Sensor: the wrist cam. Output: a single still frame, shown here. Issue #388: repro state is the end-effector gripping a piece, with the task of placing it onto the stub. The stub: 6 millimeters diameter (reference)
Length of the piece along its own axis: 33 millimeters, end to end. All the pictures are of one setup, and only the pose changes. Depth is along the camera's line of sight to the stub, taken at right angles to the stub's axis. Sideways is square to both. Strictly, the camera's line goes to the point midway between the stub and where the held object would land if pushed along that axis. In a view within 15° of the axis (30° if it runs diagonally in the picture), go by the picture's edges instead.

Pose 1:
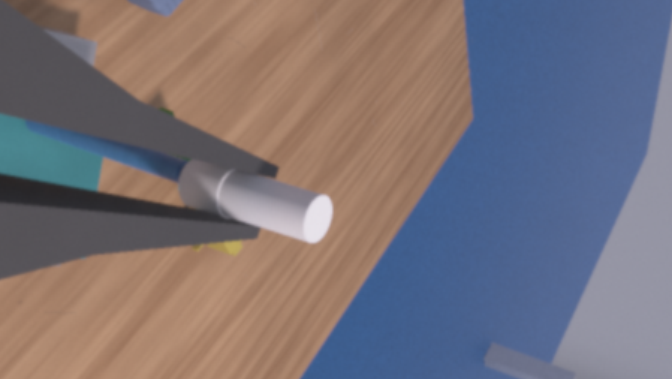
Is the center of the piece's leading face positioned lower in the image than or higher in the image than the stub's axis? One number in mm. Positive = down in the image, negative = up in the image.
1.0
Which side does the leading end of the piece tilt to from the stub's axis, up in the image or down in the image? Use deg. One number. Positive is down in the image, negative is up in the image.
2
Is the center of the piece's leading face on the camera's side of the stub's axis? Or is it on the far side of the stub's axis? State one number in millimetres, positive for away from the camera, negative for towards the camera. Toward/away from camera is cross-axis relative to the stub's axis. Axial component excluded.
-1.6
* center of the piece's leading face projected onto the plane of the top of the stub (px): [181, 176]

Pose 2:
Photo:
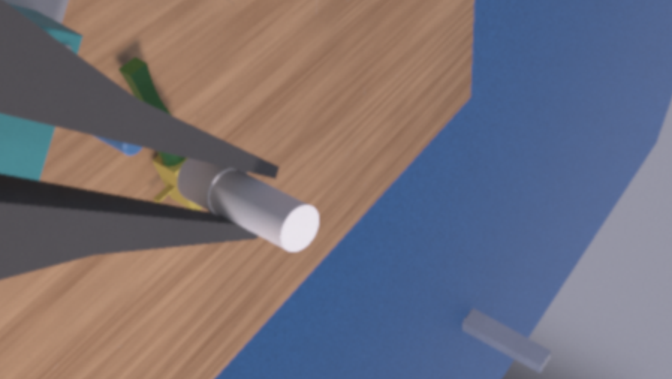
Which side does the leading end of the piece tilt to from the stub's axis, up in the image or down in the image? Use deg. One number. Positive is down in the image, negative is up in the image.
1
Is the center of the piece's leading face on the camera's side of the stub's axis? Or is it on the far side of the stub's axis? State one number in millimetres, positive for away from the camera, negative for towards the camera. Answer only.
3.8
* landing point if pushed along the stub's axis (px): [147, 147]

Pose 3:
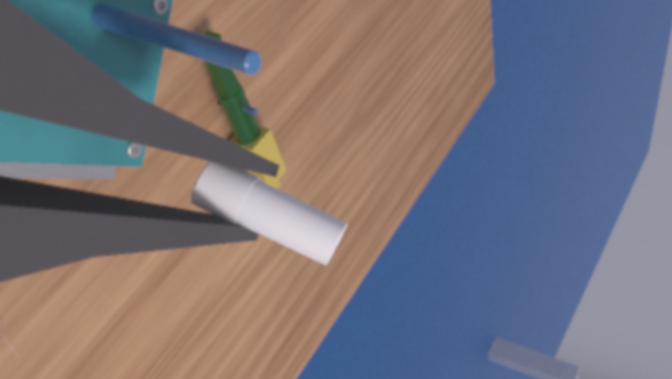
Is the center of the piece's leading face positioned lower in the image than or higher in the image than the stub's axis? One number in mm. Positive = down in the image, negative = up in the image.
29.9
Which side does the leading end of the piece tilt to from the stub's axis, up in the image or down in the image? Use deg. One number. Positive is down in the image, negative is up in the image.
-9
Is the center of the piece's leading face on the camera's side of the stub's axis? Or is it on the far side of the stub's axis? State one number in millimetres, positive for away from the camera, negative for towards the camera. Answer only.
-9.7
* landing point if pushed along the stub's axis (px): [193, 176]

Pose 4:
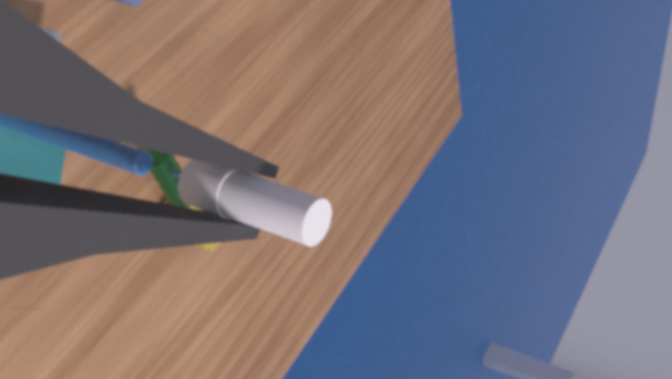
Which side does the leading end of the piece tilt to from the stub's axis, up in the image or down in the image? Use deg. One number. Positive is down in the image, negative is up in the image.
0
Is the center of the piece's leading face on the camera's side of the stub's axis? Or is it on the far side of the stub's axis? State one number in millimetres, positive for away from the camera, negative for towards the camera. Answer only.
3.5
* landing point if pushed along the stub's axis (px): [156, 166]

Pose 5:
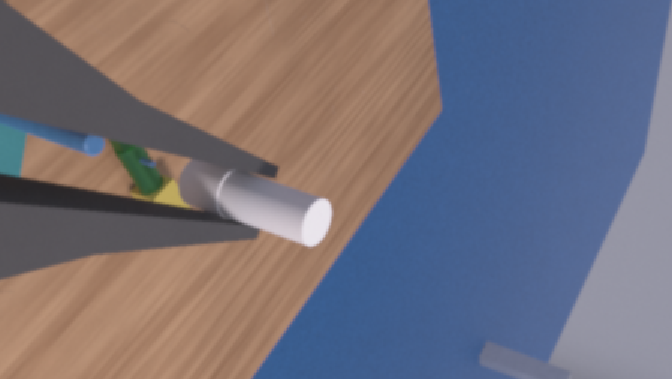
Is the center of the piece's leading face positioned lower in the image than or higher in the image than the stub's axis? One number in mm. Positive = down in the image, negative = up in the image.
0.0
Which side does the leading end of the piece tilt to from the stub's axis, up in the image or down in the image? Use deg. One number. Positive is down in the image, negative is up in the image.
0
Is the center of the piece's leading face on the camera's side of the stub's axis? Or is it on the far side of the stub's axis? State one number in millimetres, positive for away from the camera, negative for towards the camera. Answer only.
0.0
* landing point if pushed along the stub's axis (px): [96, 145]

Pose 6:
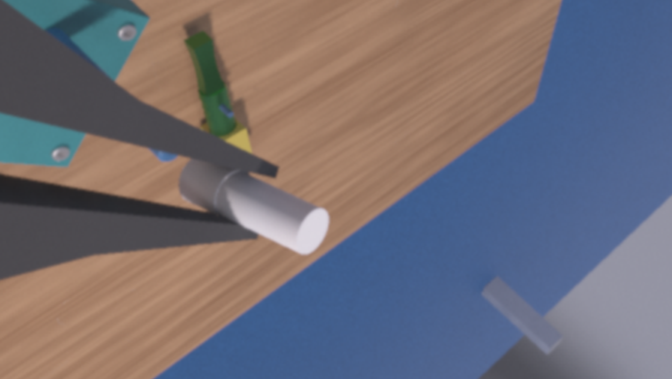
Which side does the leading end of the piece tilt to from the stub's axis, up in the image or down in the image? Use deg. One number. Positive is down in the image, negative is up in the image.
16
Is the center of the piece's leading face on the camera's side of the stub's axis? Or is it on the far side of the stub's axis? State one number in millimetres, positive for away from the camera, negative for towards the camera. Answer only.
2.2
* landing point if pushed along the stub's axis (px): [177, 156]

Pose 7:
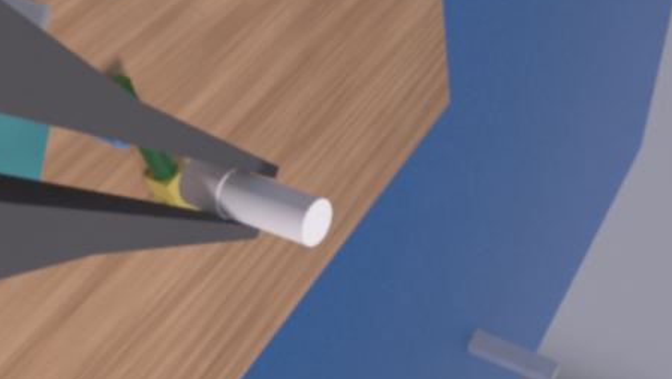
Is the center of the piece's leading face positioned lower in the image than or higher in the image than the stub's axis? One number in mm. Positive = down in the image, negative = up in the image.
3.1
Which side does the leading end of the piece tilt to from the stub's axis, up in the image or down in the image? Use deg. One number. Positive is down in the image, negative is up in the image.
2
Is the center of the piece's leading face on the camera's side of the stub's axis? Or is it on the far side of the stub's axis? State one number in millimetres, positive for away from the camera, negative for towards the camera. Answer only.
-3.0
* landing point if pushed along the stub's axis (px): [112, 146]
